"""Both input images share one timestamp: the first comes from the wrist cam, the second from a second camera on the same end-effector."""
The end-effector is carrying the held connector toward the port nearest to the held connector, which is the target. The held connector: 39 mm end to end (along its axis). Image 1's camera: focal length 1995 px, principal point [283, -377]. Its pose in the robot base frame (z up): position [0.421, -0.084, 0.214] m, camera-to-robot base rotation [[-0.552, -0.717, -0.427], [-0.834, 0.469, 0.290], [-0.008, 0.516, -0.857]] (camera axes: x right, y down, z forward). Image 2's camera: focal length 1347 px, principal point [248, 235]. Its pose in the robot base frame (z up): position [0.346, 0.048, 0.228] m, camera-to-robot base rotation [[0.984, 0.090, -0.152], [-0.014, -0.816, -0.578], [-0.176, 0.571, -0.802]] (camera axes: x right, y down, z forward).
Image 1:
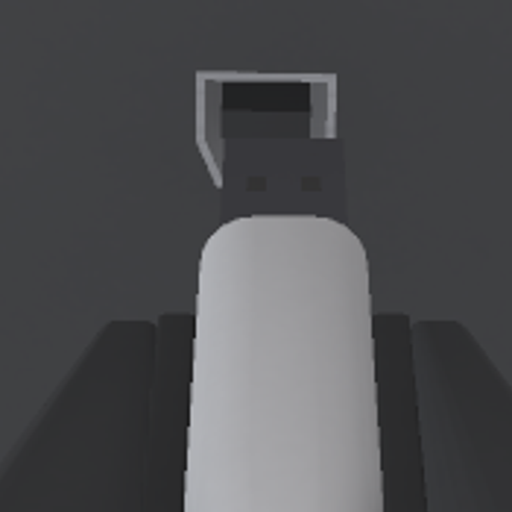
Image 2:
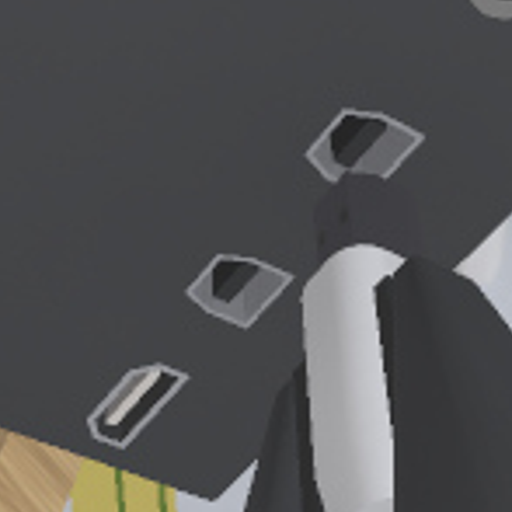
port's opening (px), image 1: [265, 130]
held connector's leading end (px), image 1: [283, 183]
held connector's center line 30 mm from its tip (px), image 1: [283, 500]
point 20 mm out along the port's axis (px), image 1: [261, 303]
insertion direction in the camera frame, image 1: [0.00, -0.29, 0.96]
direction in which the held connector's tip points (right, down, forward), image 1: [0.00, -0.29, 0.96]
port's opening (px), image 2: [360, 150]
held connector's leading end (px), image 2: [359, 202]
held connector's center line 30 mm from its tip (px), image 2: [390, 444]
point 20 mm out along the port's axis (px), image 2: [381, 290]
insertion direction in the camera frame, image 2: [-0.03, -0.69, 0.73]
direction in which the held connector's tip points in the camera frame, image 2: [-0.02, -0.69, 0.73]
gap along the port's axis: 6.7 mm
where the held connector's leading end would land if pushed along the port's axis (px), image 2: [353, 158]
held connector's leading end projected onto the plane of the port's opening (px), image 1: [284, 131]
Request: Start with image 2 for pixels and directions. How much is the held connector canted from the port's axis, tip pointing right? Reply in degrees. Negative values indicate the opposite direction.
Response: 0.5
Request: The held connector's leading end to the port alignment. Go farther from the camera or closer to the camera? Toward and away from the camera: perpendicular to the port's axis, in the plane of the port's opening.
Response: closer
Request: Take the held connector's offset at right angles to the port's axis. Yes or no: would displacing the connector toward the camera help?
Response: Yes
